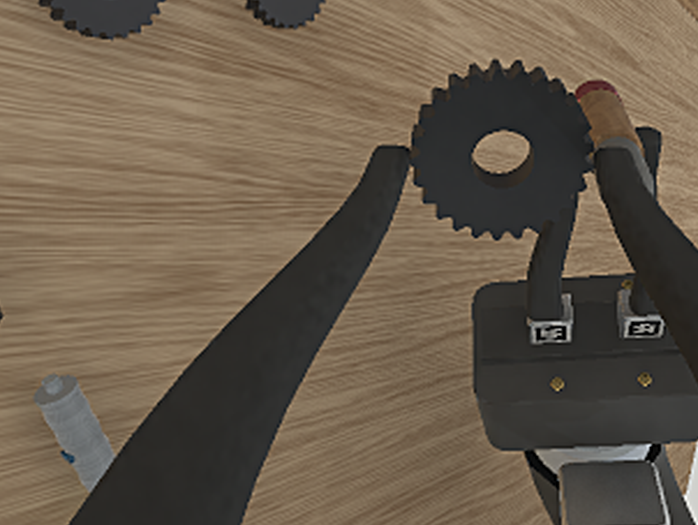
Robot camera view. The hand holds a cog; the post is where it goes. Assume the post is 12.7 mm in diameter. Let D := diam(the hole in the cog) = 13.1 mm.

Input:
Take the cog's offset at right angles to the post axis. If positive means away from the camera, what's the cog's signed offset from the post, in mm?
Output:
-18.3 mm
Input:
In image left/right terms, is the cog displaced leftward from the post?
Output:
Yes
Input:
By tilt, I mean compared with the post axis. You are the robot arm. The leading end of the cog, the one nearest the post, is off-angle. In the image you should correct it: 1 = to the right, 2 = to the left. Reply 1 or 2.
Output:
1
